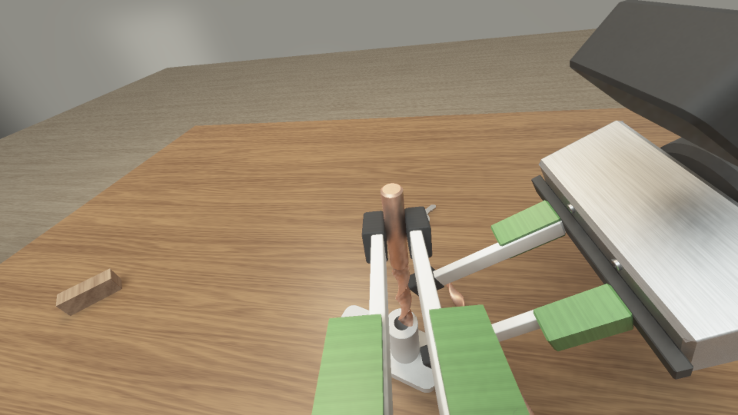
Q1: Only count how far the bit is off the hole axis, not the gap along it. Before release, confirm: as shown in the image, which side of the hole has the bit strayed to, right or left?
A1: Right

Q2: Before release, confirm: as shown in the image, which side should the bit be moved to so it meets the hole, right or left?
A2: Left

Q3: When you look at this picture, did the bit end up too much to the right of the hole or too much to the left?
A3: right
